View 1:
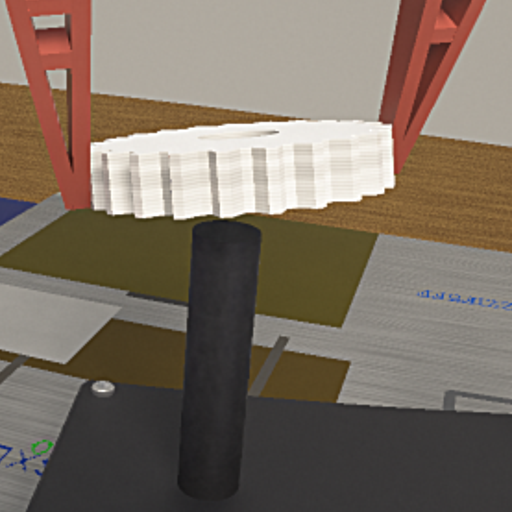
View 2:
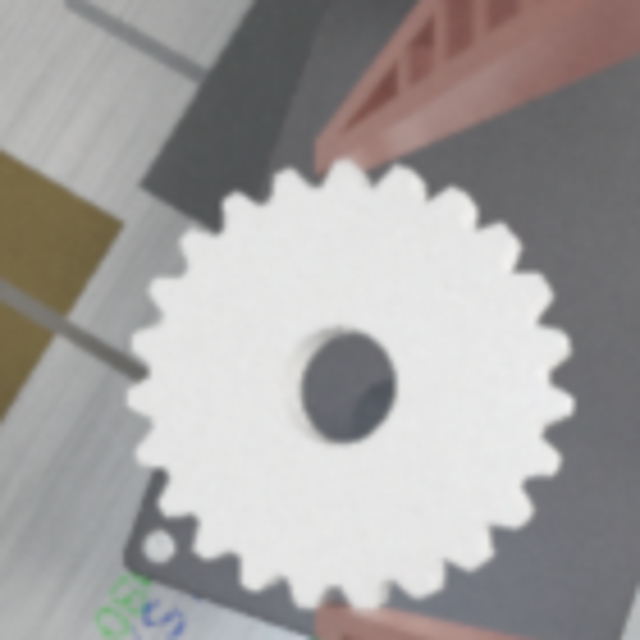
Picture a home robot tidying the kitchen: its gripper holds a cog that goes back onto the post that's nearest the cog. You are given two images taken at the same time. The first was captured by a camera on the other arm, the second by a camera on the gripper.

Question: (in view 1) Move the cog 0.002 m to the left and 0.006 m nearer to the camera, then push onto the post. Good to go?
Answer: No. Tilt the cog's tail end 8 degrees to the right and 8 degrees nearer to the camera, pivoting on its bottom. Then make that move, and push it straight on.
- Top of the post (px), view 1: [227, 231]
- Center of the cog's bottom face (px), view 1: [241, 190]
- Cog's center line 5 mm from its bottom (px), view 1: [239, 160]
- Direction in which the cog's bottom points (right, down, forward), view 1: [0.07, 0.99, 0.14]
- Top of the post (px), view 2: [396, 424]
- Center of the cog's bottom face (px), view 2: [354, 389]
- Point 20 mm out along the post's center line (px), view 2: [396, 402]
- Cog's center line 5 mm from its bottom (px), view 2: [346, 387]
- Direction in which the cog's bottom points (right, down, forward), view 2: [0.26, 0.00, 0.97]
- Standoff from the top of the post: 0.005 m
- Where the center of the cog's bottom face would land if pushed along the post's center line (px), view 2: [356, 395]
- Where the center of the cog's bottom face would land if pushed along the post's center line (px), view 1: [239, 220]
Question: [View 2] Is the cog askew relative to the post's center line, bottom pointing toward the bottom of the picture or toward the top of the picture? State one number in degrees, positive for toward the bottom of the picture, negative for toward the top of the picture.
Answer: -6
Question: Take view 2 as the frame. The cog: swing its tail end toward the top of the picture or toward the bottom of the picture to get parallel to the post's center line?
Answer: Up
